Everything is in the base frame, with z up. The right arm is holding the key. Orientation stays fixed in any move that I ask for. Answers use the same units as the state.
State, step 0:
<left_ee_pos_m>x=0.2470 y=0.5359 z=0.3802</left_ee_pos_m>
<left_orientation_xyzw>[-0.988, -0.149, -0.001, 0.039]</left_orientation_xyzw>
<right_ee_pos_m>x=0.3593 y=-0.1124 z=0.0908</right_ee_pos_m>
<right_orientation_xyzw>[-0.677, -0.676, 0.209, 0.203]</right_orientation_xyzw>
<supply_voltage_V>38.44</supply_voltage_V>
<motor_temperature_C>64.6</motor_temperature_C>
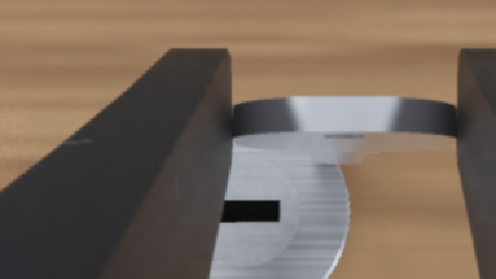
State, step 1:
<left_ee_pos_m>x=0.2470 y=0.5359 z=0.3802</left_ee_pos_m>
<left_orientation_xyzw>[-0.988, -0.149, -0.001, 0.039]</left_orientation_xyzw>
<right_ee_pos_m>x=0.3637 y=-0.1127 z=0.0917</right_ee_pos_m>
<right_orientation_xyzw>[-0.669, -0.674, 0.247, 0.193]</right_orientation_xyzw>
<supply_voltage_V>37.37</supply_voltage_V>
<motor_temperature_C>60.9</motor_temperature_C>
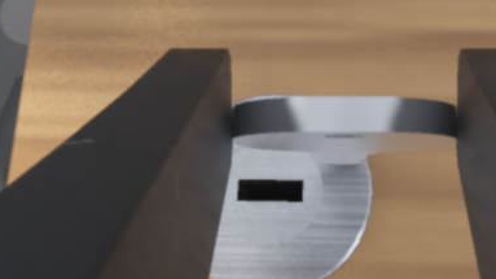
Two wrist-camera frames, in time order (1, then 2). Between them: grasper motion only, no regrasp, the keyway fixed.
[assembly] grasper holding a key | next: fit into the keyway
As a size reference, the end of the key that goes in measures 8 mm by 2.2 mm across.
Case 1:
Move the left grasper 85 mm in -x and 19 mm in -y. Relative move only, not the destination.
x=-0.0850 y=-0.0190 z=0.0000
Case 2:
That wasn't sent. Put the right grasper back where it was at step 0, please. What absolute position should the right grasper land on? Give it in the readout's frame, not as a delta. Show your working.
Now at x=0.3637 y=-0.1127 z=0.0917
Move by x=-0.0044 y=0.0003 z=-0.0009
x: 0.3637 - 0.0044 = 0.3593
y: -0.1127 + 0.0003 = -0.1124
z: 0.0917 - 0.0009 = 0.0908
Final answer: x=0.3593 y=-0.1124 z=0.0908
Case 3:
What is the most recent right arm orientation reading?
[-0.669, -0.674, 0.247, 0.193]
